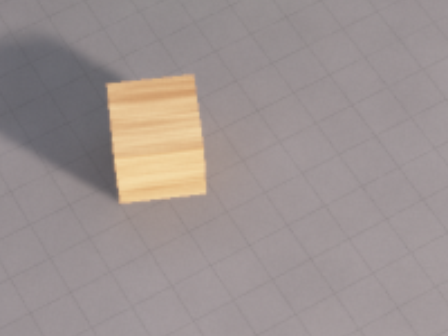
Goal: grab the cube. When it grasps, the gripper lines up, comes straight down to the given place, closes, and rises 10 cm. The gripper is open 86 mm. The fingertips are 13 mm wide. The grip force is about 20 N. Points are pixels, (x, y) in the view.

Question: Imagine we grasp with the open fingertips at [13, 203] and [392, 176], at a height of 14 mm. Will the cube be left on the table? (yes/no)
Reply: yes
